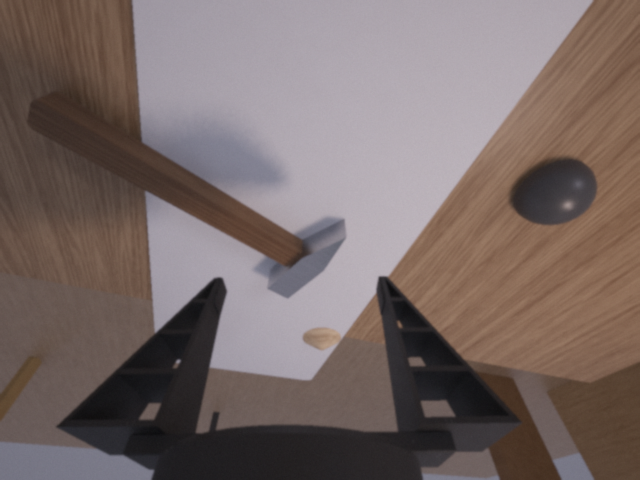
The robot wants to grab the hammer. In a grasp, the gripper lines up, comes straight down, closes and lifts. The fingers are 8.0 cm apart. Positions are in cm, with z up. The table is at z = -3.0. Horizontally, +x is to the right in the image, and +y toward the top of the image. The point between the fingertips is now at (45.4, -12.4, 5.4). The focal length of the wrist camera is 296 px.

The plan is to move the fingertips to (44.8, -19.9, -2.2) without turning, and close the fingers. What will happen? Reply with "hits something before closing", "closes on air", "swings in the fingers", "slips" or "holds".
holds

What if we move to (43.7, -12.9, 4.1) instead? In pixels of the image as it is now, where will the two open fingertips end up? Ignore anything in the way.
(203, 272) and (343, 270)

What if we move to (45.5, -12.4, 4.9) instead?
(229, 277) and (376, 276)

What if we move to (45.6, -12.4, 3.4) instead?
(236, 257) and (375, 255)

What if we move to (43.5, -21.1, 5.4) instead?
(224, 361) and (335, 360)

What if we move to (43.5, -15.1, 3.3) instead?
(212, 286) and (336, 285)

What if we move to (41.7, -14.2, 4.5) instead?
(173, 292) and (308, 291)

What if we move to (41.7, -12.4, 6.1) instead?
(148, 295) and (305, 293)

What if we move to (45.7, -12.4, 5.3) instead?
(231, 282) and (382, 281)
